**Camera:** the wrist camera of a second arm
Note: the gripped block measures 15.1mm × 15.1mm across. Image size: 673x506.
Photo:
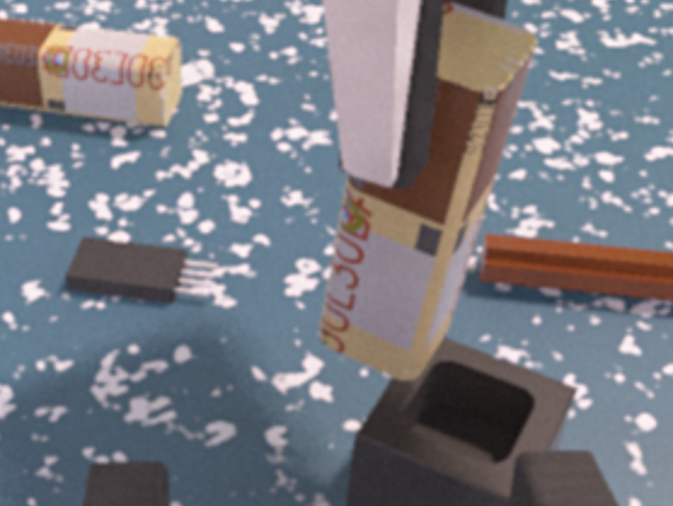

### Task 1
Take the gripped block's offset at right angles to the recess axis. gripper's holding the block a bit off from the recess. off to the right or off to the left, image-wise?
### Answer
to the left
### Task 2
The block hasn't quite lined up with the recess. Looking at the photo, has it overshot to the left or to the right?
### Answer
It has overshot to the left.
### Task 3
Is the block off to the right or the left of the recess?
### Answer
It's off to the left.
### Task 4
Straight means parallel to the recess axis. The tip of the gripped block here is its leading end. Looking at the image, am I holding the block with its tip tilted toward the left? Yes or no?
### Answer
Yes
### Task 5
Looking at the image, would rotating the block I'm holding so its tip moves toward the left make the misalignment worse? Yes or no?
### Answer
Yes
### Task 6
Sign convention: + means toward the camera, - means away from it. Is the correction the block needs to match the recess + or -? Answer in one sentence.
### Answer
The correction is +.
